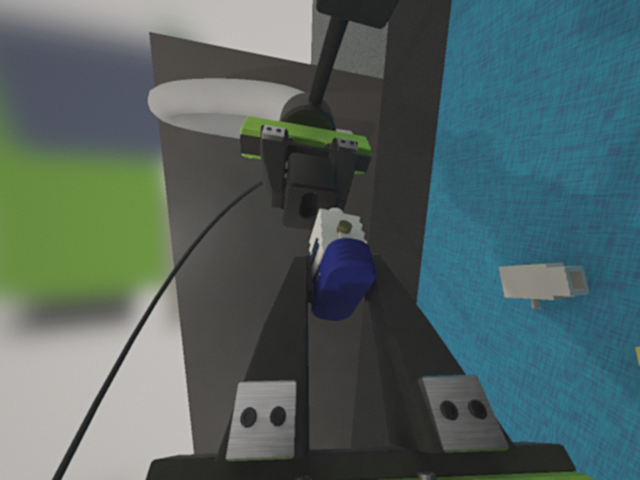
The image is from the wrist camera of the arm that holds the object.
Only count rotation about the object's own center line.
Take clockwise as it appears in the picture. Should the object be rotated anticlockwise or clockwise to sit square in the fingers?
anticlockwise
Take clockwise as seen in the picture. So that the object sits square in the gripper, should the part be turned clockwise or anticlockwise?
anticlockwise
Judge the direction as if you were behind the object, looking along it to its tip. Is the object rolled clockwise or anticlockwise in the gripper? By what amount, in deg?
clockwise, 14°
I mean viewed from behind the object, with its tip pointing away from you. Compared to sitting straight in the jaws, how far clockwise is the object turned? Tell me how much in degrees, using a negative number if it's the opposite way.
+14
